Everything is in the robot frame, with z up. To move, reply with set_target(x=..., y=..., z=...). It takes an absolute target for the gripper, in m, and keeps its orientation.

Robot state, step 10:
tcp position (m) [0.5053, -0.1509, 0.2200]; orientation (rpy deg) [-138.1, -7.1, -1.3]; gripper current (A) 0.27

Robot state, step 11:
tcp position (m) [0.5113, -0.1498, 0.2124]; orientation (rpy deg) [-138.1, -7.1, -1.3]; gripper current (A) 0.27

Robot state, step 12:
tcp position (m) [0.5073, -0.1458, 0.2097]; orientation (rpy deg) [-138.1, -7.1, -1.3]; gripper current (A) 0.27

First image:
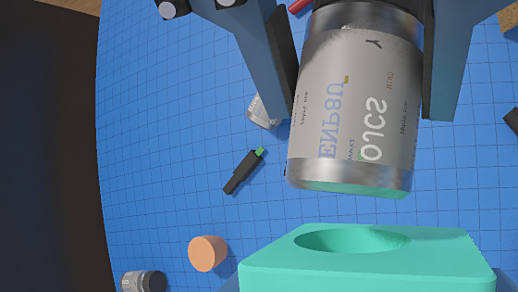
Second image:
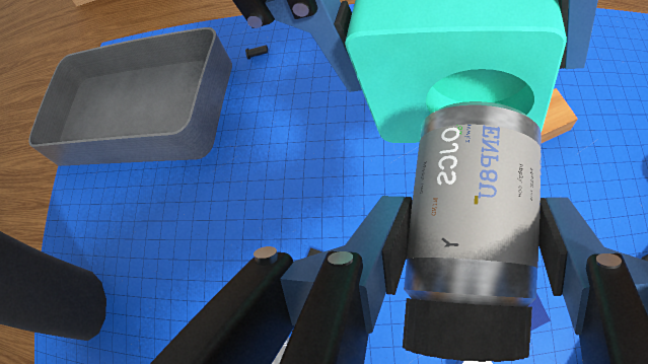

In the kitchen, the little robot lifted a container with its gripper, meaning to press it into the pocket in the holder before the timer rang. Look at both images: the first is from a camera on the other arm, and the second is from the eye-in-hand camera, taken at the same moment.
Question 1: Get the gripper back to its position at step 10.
set_target(x=0.5053, y=-0.1509, z=0.2200)
